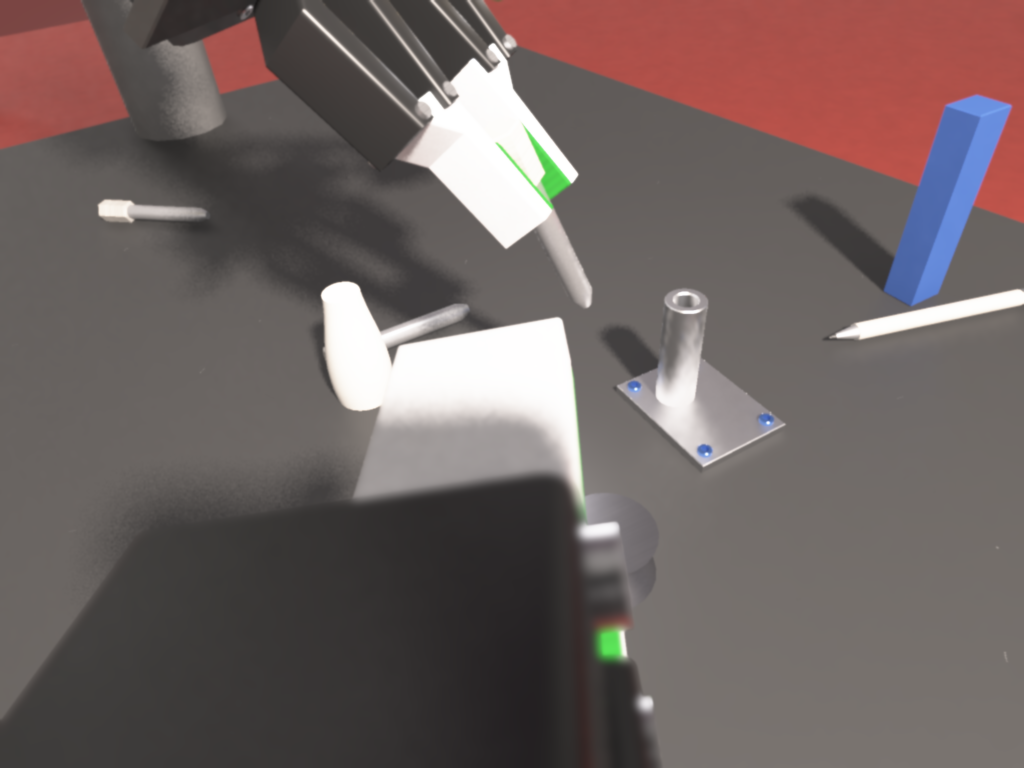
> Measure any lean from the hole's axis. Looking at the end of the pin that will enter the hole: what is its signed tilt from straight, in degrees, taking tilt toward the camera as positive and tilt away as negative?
-10°

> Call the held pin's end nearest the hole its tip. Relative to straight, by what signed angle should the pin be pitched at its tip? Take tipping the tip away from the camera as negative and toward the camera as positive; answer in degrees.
+10°

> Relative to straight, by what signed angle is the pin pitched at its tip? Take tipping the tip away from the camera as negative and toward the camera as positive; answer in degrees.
-10°

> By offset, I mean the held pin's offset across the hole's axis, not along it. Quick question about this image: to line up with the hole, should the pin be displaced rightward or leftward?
It should be displaced rightward.

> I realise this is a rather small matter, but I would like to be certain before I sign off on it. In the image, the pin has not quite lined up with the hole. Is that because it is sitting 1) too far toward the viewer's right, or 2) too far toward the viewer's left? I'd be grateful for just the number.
2

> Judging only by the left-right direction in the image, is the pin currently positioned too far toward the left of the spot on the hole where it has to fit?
Yes

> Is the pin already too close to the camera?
Yes

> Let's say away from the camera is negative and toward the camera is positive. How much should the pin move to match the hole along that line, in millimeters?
-21 mm

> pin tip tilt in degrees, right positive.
19
